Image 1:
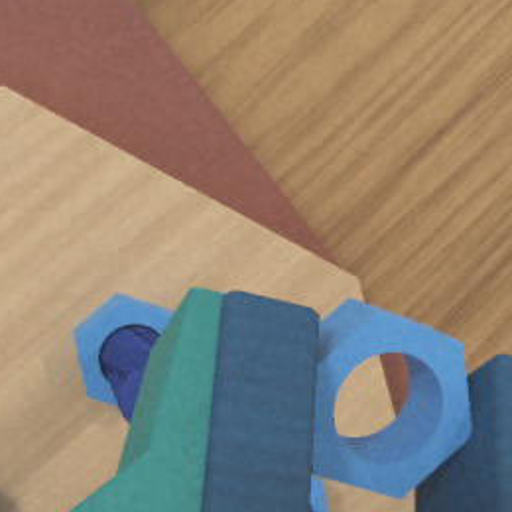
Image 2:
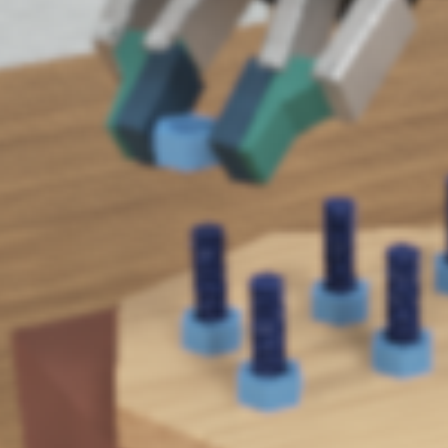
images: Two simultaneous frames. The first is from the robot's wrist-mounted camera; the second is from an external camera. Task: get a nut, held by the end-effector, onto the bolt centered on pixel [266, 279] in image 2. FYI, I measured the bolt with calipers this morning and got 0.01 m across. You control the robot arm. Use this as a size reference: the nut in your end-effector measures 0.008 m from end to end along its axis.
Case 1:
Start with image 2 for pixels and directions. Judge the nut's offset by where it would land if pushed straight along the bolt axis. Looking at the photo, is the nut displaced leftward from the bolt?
Yes
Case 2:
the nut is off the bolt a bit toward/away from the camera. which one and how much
toward, 5.1 mm
